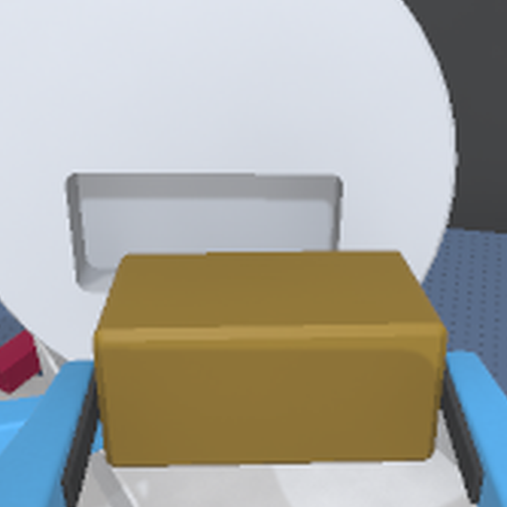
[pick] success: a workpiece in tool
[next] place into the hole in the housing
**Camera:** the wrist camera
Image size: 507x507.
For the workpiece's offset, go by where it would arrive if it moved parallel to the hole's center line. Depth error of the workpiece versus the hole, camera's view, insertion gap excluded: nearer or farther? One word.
farther
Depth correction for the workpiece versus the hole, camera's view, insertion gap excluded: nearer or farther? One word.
nearer
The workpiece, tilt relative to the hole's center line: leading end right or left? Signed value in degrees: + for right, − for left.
-0.9
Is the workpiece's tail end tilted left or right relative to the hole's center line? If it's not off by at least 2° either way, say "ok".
ok
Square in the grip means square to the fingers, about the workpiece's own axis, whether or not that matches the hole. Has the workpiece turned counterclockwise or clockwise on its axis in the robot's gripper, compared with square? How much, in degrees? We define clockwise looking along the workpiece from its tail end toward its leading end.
clockwise, 1.3°
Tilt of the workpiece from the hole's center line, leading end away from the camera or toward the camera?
away
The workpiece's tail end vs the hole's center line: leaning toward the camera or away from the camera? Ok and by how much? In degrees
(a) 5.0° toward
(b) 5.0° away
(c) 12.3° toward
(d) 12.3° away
a
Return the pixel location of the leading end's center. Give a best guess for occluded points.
x=261, y=309
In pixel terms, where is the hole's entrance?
x=205, y=235
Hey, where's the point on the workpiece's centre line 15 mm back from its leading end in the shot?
x=266, y=356
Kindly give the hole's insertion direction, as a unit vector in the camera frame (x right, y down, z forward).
[-0.01, -0.54, 0.84]
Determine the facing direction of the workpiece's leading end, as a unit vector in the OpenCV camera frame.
[-0.03, -0.47, 0.88]
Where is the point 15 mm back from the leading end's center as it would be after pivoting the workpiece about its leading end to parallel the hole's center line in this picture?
x=263, y=365
